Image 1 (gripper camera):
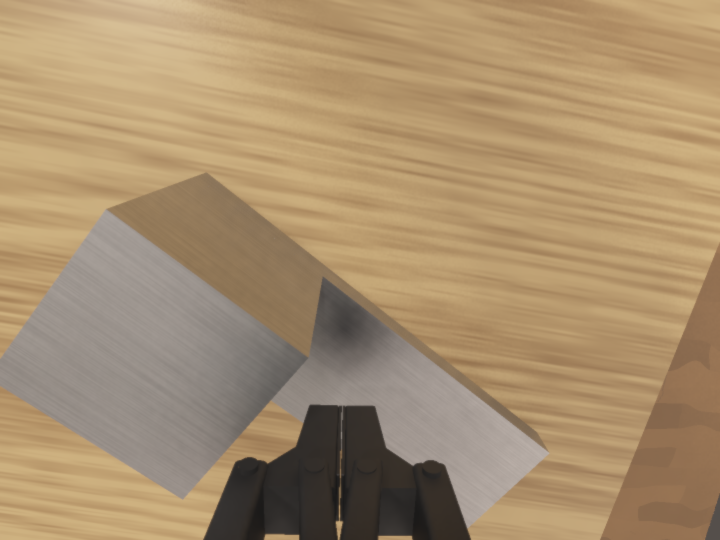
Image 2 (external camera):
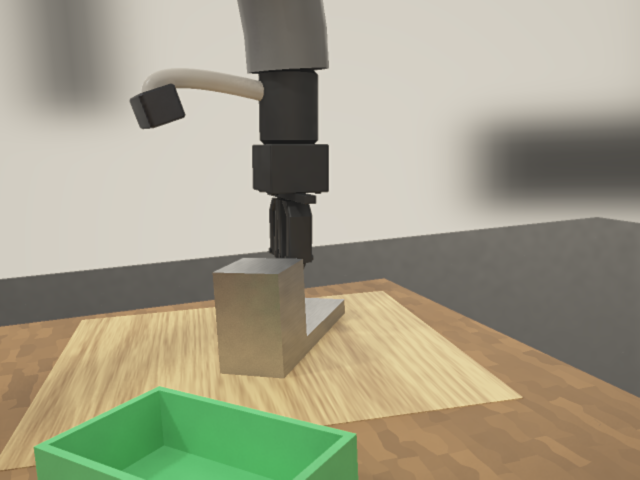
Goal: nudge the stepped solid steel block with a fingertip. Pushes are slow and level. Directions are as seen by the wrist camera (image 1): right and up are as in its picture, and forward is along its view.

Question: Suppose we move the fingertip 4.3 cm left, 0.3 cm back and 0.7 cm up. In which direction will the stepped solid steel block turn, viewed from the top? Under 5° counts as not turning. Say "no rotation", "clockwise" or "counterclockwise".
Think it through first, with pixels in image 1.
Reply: The push goes from (341, 425) to (190, 404).
In image 1, it goes mostly left.
The center of mass is at (263, 340). Projected to the push's height, it's at (256, 359).
The push's line passes below the center of mass.
Pushing left, below the center of mass, turns it clockwise.
Answer: clockwise

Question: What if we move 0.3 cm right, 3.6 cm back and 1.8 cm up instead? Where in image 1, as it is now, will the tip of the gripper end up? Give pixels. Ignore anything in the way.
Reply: (349, 392)

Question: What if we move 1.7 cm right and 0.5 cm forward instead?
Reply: (397, 420)
